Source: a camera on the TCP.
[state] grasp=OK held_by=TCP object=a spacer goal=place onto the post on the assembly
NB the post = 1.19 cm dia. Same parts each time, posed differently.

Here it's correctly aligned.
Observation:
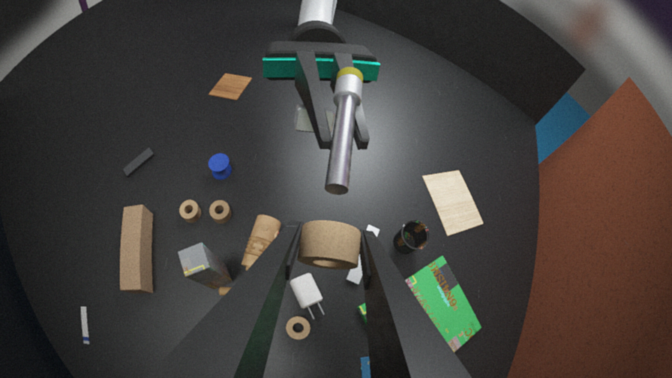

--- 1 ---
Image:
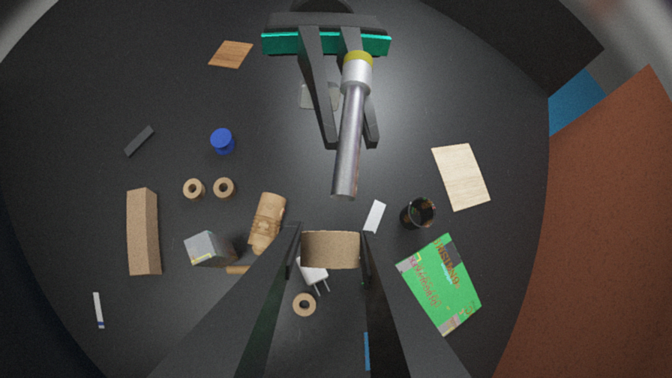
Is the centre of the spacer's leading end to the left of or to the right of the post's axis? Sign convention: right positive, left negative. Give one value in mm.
-3.8
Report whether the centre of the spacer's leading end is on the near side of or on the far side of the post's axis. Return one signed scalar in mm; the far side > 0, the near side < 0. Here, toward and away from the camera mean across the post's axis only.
2.3
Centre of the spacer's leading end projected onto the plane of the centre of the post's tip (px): x=334, y=198

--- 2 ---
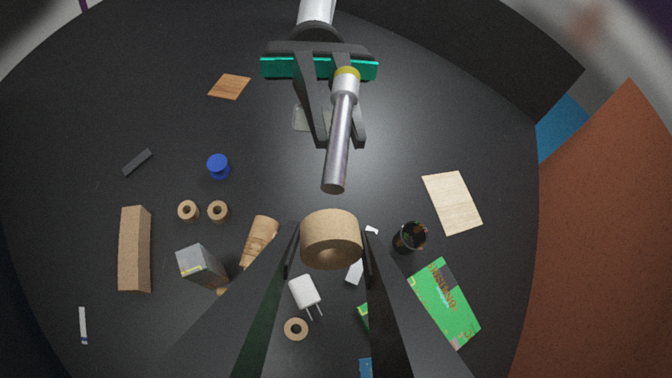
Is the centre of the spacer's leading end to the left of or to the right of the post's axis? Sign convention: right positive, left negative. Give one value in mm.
0.6
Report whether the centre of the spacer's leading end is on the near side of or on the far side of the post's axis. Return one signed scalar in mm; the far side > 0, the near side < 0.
1.4
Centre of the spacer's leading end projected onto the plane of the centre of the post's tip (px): x=333, y=190

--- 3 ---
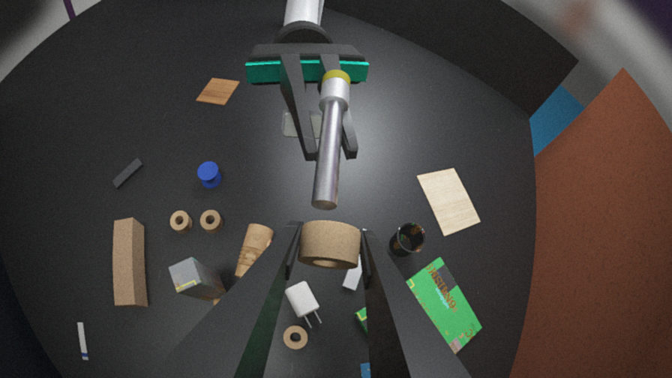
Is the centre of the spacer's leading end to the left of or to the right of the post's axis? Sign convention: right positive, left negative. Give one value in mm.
4.3
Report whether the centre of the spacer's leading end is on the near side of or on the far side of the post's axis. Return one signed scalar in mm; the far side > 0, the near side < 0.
4.1
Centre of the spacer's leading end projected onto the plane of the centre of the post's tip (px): x=333, y=209

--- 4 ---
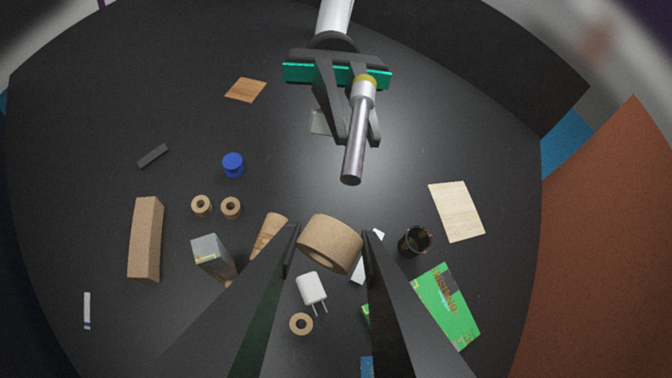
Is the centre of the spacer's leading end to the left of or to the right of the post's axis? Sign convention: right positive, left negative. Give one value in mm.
-2.2
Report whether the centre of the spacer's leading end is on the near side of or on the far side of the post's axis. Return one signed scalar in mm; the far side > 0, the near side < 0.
-7.7
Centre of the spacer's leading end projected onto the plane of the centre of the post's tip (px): x=347, y=171

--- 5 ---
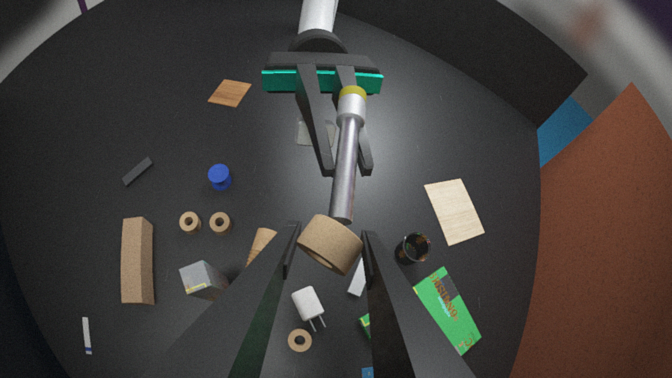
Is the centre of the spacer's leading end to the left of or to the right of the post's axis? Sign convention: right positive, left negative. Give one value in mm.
0.1
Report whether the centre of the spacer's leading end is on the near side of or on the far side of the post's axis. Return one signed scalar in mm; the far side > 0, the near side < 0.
-3.6
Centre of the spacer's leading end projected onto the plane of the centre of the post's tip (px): x=340, y=218

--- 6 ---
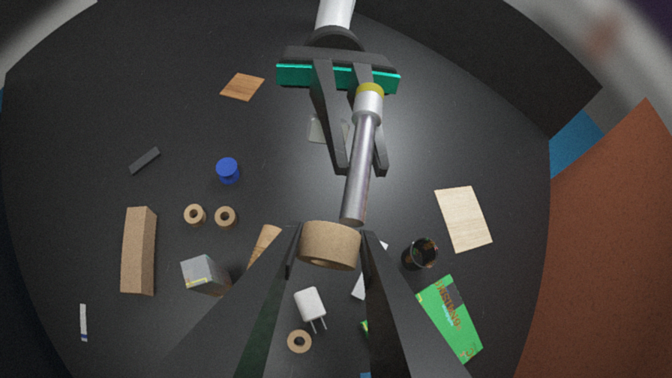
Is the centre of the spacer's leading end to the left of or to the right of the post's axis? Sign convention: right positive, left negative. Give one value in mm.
-7.8
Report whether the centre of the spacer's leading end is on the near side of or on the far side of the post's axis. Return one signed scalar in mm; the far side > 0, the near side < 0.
2.3
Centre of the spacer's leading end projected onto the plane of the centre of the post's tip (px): x=334, y=221

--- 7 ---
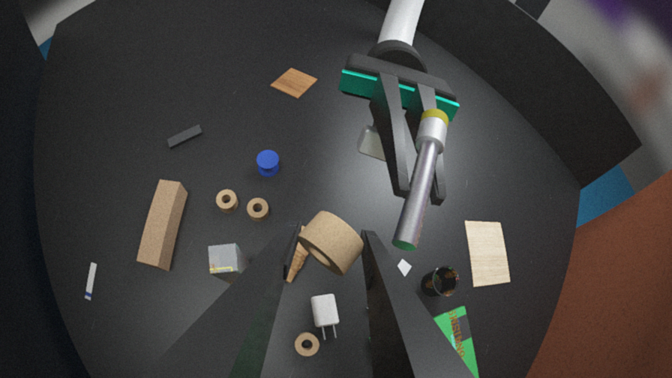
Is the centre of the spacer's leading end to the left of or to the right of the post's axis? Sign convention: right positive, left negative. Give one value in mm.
-29.4
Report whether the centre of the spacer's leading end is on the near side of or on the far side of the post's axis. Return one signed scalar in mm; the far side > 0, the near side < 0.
-1.7
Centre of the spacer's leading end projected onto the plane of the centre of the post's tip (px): x=344, y=223
